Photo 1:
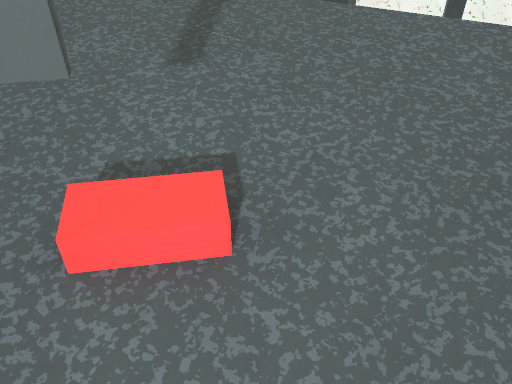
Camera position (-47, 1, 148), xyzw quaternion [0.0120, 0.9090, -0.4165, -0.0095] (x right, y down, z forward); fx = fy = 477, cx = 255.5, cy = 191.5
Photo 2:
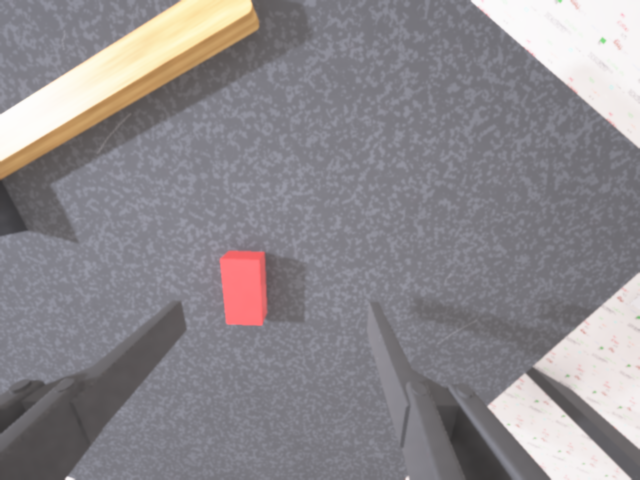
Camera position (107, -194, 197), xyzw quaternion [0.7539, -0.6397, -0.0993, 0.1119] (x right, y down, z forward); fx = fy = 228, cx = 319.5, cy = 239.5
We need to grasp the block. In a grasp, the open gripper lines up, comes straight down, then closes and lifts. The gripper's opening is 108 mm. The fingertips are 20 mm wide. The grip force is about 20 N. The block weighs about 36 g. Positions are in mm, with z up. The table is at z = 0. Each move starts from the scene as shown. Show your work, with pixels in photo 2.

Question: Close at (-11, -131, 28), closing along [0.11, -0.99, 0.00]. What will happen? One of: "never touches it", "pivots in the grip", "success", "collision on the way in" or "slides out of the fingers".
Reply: Open fingertips: (161, 296) and (289, 302)
Their height above the table: 28 mm
Way in: clear.
Between the pads: nothing. They close 9 mm short of it.
Answer: never touches it

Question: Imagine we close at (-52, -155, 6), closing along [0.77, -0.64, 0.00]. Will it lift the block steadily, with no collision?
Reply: Open fingertips: (220, 355) and (296, 296)
Their height above the table: 6 mm
Way in: clear.
The fingers overlap it by 13 mm from their tips.
They only catch its edge, so the first finger pushes it aside.
Answer: No

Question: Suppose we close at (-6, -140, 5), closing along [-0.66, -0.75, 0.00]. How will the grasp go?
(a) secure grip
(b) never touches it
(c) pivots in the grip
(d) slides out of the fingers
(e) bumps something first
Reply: Open fingertips: (201, 241) and (283, 321)
Their height above the table: 5 mm
Way in: clear.
The fingers overlap it by 14 mm from their tips.
Width at the pads: 53 mm
Once gripped, the pads press on it head-on.
Weight: about 36 g
Center of mass: (245, 288), 1 mm horizontally from the middle of where it's gripped
The pads can hold that.
Answer: a
